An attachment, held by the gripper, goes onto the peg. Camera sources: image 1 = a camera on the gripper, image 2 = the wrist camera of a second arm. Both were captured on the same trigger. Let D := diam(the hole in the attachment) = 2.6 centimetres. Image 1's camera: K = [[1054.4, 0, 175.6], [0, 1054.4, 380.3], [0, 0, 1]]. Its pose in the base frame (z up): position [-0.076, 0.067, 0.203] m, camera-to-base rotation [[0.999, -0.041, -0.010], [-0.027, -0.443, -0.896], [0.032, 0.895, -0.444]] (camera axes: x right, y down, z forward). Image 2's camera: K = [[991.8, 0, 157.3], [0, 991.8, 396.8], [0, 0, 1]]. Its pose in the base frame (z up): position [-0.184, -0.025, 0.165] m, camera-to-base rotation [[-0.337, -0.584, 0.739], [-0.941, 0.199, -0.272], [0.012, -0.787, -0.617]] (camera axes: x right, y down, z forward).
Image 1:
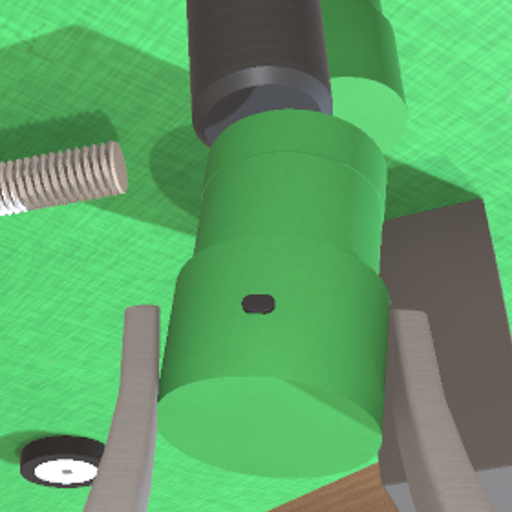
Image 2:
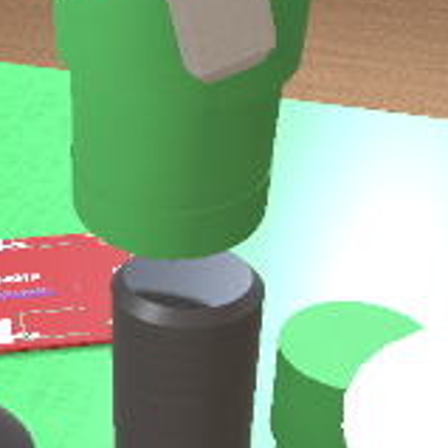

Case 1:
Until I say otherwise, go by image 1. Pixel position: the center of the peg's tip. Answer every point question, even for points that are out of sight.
(263, 125)

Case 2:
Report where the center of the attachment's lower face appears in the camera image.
(296, 170)

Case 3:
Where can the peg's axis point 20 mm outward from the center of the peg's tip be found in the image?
(271, 223)

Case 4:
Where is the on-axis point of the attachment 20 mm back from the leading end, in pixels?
(284, 271)

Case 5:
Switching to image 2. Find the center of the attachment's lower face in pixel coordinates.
(169, 198)

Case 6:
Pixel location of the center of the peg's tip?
(188, 274)

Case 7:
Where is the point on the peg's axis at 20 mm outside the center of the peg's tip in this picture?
(192, 152)

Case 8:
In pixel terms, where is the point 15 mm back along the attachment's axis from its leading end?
(174, 110)

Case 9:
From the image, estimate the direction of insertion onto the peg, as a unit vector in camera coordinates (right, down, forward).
[-0.01, 0.79, 0.62]

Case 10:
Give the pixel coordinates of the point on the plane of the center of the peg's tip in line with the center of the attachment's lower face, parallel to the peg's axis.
(168, 261)

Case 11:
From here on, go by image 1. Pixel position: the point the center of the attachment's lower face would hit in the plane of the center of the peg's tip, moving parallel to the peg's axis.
(290, 118)

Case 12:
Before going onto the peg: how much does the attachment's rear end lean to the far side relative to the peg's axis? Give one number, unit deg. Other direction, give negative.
-3

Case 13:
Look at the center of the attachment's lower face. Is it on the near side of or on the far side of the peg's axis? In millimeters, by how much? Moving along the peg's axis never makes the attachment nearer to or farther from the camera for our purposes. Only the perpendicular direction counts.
1.0 mm to the near side

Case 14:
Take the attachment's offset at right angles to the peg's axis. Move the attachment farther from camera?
Yes

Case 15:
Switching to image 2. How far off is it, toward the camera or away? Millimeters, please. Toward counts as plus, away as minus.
-3.7 mm

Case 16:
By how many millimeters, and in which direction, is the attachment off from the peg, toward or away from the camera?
3.7 mm away from the camera
